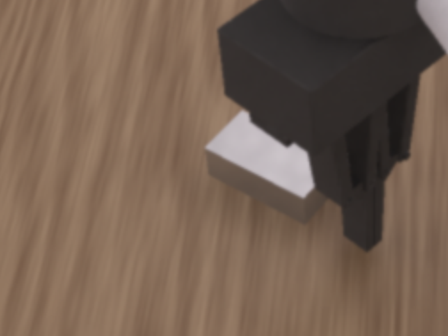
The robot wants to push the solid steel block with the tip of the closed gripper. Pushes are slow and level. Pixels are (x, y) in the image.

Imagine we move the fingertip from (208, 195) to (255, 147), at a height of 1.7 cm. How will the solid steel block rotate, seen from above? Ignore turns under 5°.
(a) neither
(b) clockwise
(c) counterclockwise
b
